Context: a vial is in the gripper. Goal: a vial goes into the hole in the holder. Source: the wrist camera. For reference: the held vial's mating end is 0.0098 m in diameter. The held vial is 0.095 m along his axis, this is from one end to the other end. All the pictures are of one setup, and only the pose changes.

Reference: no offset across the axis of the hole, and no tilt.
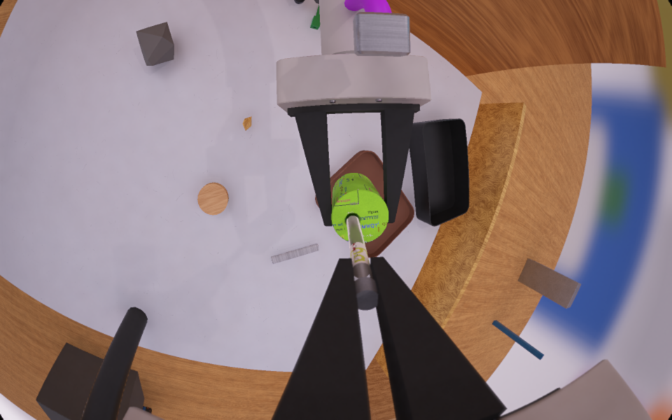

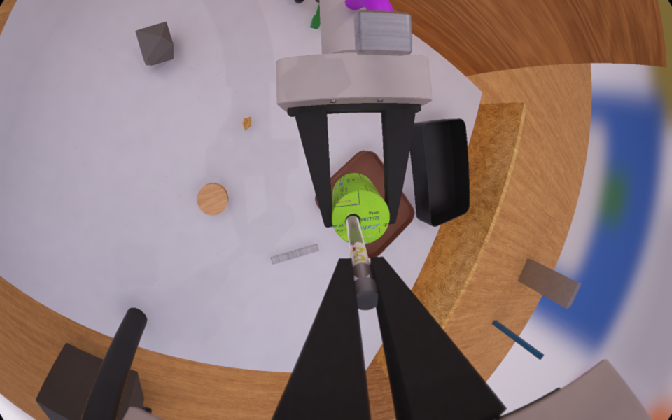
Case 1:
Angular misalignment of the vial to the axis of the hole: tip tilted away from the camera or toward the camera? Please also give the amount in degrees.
0°

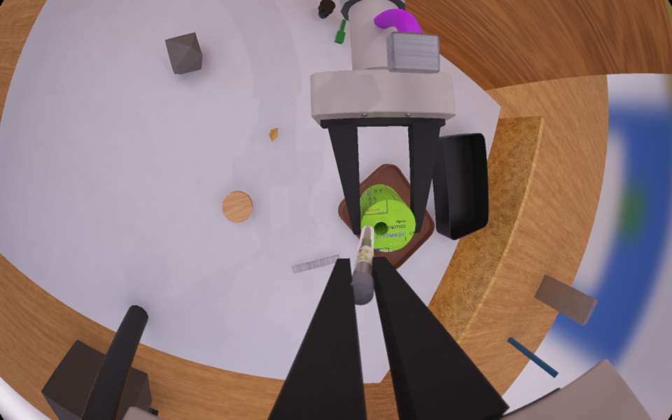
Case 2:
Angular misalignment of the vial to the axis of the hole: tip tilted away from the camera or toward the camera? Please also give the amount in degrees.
Away, 5°
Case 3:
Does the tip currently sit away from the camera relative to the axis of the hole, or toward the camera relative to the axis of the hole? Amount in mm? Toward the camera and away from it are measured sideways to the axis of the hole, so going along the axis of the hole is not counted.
Toward, 3.4 mm
